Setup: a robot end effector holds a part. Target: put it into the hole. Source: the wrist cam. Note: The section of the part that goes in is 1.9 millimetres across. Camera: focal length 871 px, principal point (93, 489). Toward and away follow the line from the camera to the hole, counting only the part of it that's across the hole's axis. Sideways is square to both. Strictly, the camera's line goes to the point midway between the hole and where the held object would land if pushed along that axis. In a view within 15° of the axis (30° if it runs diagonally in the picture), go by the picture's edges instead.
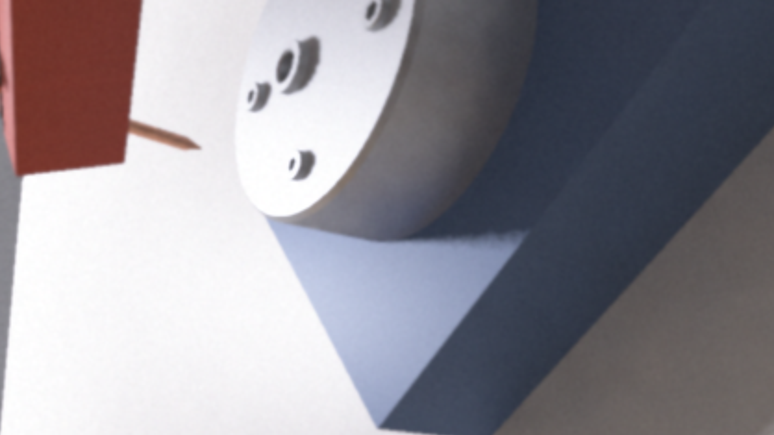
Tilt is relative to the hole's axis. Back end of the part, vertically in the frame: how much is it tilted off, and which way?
4°, up

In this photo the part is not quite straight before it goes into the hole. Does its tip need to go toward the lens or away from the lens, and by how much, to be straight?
Toward the lens, 8°

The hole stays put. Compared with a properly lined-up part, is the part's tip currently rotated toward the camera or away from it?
The tip is rotated 8° away from the camera.

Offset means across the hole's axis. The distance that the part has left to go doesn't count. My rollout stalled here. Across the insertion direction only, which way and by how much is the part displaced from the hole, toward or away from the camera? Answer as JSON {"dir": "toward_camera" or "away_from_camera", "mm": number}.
{"dir": "toward_camera", "mm": 14.5}

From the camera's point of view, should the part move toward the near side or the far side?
Toward the far side.

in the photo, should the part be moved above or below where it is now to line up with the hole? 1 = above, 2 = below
1

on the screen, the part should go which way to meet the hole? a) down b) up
b
